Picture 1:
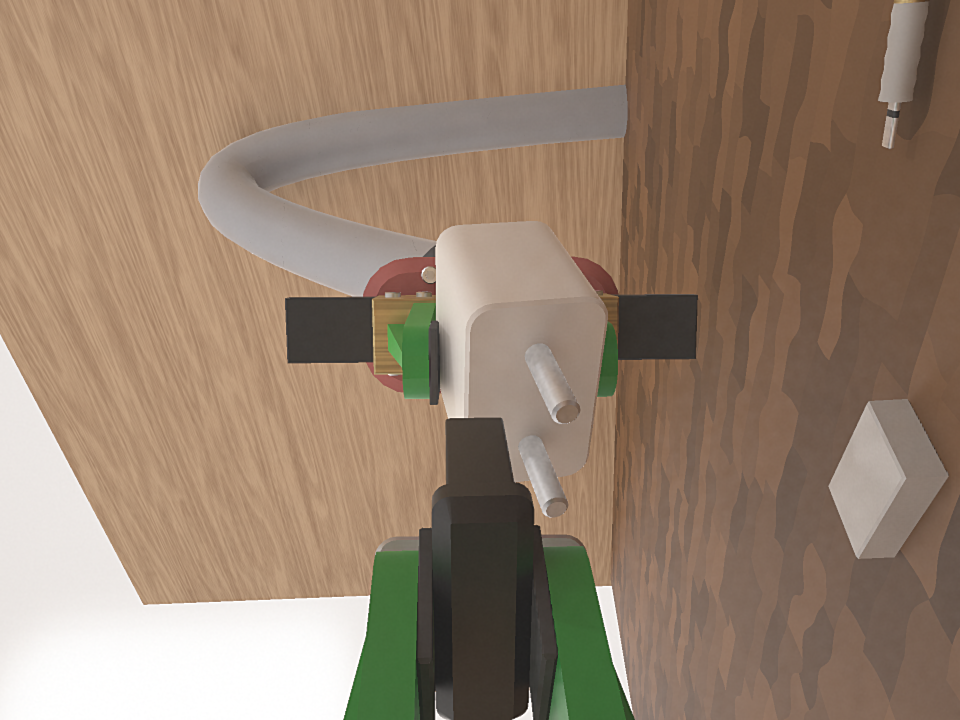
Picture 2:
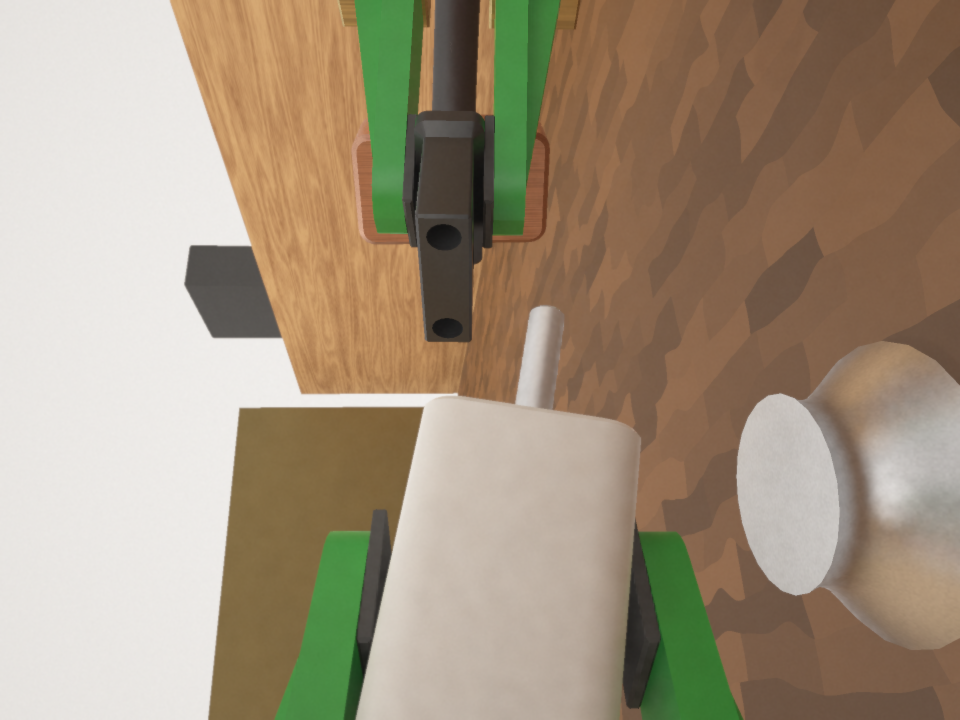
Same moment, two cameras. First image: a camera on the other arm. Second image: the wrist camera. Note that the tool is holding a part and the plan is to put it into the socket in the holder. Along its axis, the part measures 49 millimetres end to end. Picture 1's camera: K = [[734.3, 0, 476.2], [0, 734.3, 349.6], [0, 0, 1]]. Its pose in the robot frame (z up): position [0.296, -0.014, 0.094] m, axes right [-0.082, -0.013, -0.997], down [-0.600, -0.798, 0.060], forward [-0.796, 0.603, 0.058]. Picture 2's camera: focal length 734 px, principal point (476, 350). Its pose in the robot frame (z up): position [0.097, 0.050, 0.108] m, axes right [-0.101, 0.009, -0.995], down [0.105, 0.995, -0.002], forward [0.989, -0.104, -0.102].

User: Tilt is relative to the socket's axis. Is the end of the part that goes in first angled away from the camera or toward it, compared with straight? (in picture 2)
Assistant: toward

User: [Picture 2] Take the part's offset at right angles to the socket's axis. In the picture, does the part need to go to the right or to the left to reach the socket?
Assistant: It needs to go to the left.

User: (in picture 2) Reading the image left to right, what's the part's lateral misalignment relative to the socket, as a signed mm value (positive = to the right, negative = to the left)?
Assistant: +13.7 mm

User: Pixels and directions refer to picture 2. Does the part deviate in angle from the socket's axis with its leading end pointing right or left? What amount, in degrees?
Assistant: right, 9°

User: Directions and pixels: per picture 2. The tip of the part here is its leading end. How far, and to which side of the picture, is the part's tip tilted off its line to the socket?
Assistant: 9° to the right
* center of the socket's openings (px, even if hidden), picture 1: (474, 505)
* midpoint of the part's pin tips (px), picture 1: (561, 464)
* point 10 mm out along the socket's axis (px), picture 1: (471, 468)
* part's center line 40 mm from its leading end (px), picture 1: (502, 330)
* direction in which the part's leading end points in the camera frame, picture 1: [0.20, 0.53, -0.82]
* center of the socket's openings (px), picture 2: (445, 286)
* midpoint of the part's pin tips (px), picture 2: (542, 346)
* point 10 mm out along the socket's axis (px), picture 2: (442, 338)
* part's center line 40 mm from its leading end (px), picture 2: (496, 659)
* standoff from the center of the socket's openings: 11.4 mm
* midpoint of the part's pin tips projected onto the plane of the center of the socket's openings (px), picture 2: (539, 286)
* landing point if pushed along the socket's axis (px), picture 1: (574, 504)

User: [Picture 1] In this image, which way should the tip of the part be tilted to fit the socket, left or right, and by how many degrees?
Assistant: Left, 6 degrees
